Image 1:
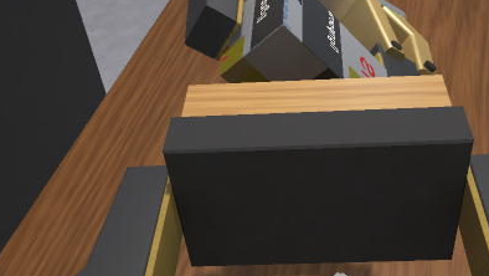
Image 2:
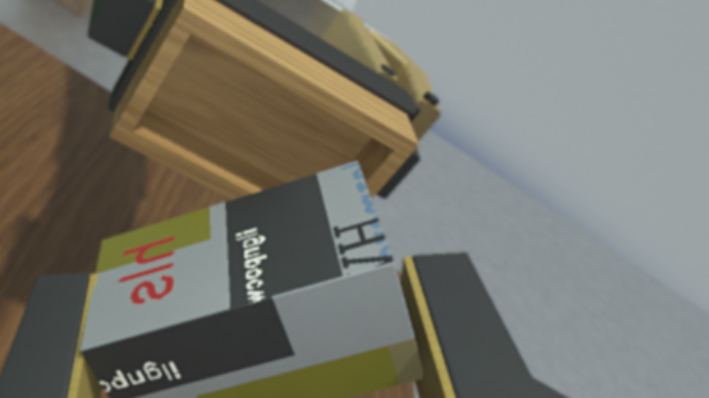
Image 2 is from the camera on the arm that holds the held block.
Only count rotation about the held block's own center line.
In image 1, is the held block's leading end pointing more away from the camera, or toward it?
Toward
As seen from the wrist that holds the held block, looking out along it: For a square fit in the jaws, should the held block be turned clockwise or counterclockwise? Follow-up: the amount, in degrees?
Clockwise, 15 deg
